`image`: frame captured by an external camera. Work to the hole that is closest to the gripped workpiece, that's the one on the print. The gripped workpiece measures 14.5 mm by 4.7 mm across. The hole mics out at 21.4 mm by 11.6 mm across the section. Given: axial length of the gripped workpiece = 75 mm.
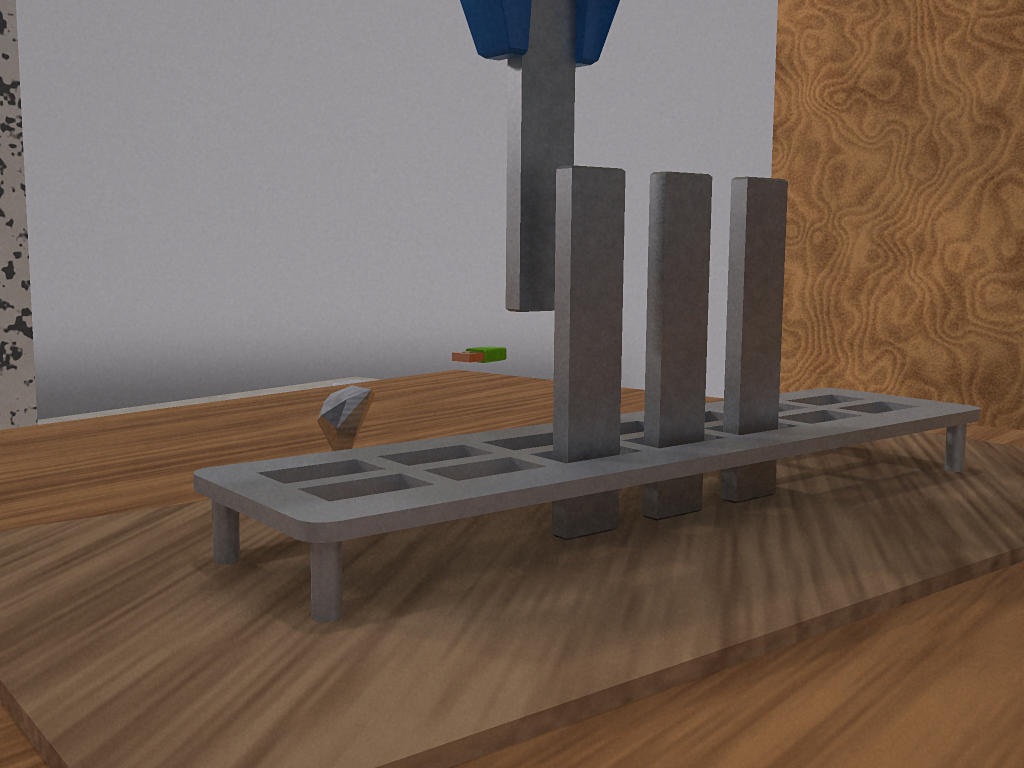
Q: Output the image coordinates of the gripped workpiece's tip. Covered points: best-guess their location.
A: [538, 310]
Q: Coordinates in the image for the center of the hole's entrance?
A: [536, 440]
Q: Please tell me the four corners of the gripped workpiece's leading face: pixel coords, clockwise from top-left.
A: [509, 311], [557, 309], [567, 310], [519, 312]
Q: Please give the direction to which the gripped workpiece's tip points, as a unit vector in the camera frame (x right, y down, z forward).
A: [-0.01, 0.99, 0.13]
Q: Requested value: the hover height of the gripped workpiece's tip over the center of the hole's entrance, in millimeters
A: 28.6
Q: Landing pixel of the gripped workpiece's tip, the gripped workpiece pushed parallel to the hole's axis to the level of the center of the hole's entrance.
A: [537, 441]
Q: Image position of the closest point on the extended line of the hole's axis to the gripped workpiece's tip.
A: [537, 310]
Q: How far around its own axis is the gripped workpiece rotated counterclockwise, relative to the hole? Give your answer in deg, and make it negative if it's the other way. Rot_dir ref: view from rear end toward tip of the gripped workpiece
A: 0
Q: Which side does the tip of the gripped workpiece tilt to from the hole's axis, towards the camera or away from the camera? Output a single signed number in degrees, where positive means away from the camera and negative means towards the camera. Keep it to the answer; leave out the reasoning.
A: 0
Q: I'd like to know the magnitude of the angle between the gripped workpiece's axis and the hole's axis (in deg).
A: 0
